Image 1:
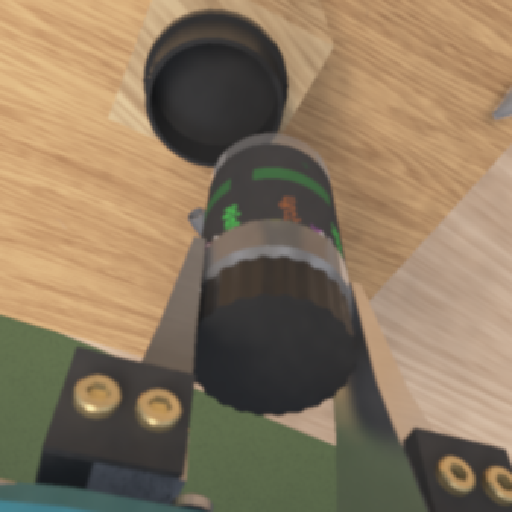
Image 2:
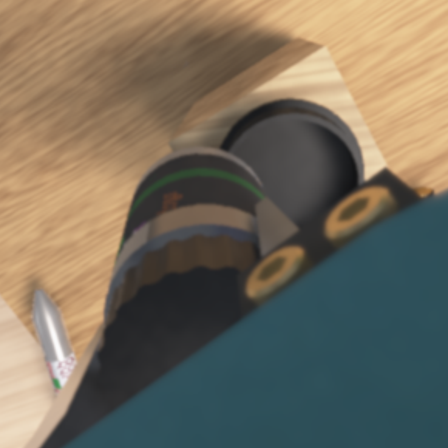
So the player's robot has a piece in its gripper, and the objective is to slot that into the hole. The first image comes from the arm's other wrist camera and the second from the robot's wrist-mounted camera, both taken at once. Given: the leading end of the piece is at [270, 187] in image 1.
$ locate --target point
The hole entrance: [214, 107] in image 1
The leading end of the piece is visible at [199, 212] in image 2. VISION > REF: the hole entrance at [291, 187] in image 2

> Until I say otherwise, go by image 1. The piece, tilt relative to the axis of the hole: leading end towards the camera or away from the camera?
Away

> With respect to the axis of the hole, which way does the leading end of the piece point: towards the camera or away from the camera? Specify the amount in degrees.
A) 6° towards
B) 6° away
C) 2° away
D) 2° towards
B

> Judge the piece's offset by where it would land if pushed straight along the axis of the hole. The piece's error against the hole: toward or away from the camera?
Away
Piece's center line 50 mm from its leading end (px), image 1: [271, 293]
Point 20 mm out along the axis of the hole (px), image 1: [211, 143]
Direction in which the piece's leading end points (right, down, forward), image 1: [0.01, -0.61, 0.79]
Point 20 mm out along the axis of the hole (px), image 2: [297, 209]
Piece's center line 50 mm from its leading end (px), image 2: [205, 302]
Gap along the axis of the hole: 12.2 mm
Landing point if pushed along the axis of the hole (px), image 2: [202, 199]
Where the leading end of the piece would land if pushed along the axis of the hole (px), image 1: [269, 165]

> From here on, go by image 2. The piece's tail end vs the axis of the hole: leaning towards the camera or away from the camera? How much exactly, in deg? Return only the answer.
Away, 1°
